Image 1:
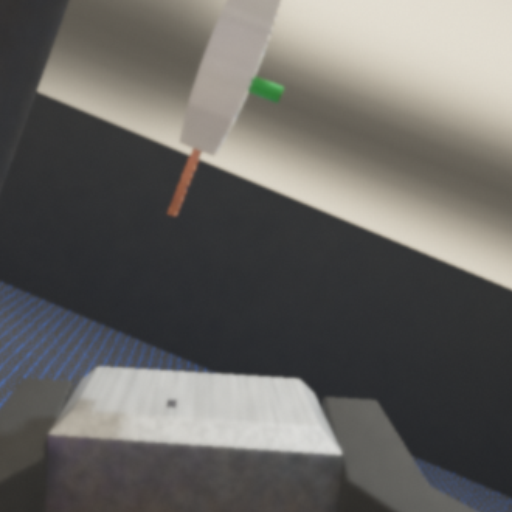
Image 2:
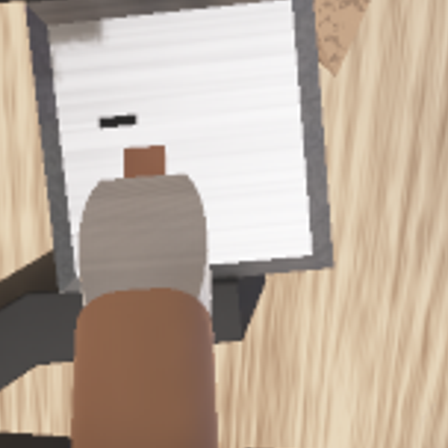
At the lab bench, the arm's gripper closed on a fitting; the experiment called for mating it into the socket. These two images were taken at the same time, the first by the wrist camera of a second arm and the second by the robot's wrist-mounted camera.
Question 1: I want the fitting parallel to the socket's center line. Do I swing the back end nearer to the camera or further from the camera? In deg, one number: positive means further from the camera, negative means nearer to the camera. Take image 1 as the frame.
1
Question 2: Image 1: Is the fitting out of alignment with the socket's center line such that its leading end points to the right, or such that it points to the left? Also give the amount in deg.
19° left
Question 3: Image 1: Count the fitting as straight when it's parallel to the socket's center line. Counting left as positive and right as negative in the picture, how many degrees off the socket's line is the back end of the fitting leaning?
-19°
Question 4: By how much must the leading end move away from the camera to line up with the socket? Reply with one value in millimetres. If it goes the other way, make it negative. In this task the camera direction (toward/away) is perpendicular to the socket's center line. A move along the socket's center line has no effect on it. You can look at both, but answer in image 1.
-3.6
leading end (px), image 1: (172, 214)
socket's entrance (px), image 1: (171, 403)
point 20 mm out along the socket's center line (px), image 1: (180, 233)
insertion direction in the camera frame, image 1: [-0.04, 0.99, 0.13]
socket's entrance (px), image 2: (118, 121)
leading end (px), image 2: (144, 150)
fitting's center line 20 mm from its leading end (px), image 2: (145, 270)
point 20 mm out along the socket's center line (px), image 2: (109, 162)
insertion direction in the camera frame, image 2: [0.10, -0.29, 0.95]
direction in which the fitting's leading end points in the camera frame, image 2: [0.06, -0.58, 0.81]
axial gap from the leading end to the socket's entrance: 22.0 mm
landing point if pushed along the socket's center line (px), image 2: (150, 106)
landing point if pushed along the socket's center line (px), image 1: (162, 396)
